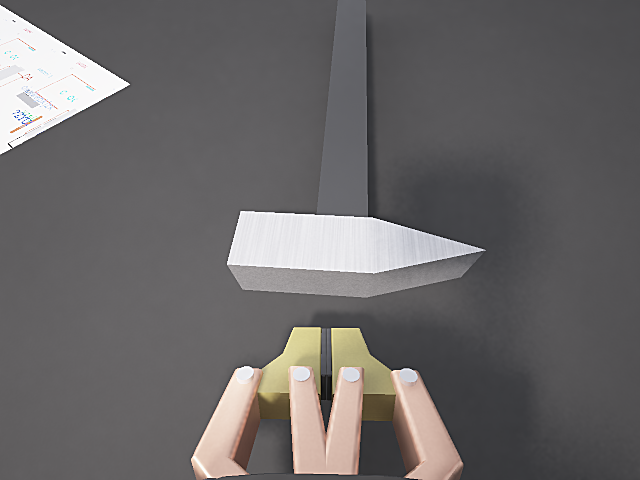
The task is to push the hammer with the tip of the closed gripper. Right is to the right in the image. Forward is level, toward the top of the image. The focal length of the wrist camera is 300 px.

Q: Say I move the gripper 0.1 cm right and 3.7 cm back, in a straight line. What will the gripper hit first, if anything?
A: Nothing

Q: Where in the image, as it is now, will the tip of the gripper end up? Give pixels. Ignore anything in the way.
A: [331, 474]

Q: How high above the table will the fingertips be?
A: 1.2 cm
